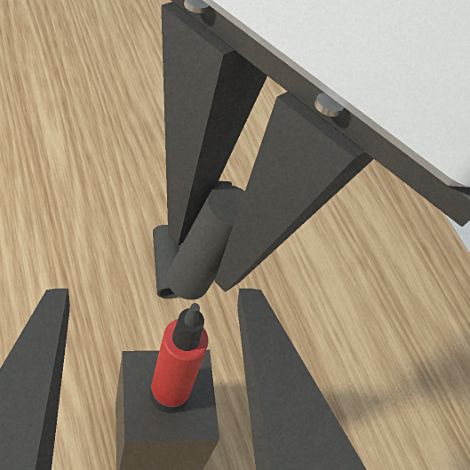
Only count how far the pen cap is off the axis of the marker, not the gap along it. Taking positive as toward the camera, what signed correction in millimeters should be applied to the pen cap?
+1.6 mm
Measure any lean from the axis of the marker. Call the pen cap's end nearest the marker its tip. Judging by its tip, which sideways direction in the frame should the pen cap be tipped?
Right
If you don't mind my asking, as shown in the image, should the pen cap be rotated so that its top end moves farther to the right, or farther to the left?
Its top end should move 9° farther to the left.
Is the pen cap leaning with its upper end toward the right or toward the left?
Its upper end is leaning toward the right.
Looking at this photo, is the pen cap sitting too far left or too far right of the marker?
It's sitting too far left.
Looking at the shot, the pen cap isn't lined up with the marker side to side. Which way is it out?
Left
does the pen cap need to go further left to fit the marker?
no
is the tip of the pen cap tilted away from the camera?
no
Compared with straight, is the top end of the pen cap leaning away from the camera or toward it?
Away
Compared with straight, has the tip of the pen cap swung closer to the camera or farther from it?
closer
